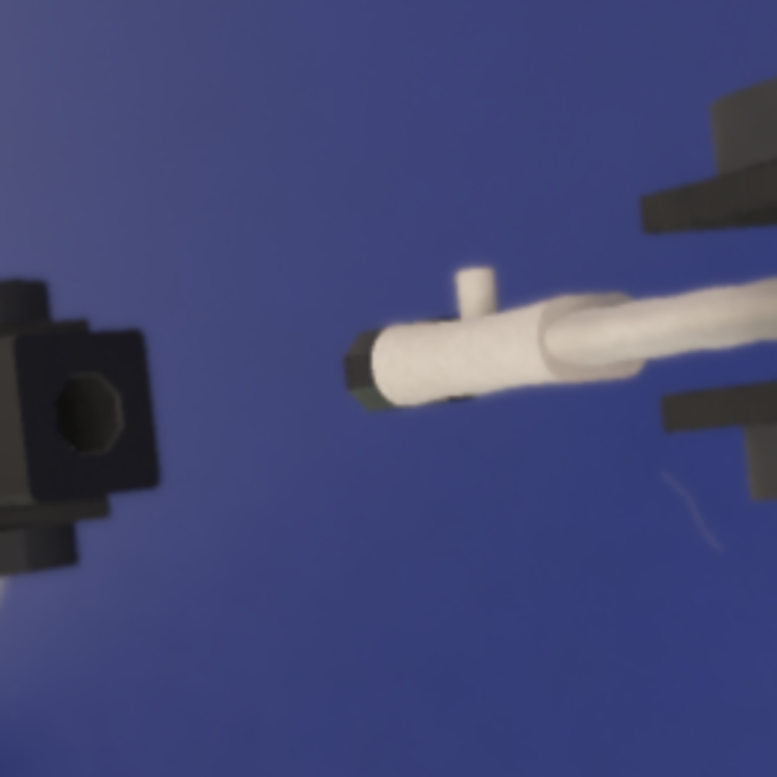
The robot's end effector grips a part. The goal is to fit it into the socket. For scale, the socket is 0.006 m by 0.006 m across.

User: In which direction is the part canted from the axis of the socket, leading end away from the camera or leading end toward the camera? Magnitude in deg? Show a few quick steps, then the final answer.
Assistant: Leading end at (373, 371)
30 mm back along its center line: (691, 322)
If it were straight, that would be at (714, 321)
The difference has a component of 22.2 px toward the camera
At about 10.45 px/mm, that's 22.2 / 10.45 = 2.1 mm
Its tail end leans asin(2.1 / 30) = 4° that way, so its leading end points away from the camera
Final answer: away, 4°
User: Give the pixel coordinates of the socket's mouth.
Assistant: (89, 413)
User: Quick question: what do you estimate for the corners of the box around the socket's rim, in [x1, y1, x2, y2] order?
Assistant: [57, 376, 119, 451]
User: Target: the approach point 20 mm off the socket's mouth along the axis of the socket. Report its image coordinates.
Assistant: (250, 390)
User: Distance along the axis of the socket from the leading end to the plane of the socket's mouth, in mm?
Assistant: 33.2 mm
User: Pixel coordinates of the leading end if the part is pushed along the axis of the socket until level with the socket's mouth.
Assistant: (89, 413)
